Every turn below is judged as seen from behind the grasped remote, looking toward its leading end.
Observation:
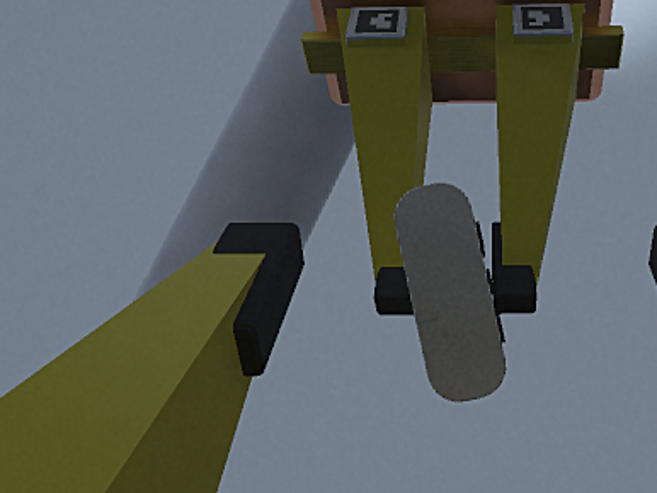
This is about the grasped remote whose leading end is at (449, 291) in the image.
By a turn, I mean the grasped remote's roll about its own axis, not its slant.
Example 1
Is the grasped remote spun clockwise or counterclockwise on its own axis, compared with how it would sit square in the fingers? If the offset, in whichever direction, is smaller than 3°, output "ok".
Clockwise
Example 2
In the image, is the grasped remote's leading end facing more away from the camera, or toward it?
Toward
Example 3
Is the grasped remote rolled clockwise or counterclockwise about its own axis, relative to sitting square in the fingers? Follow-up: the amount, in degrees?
12° clockwise
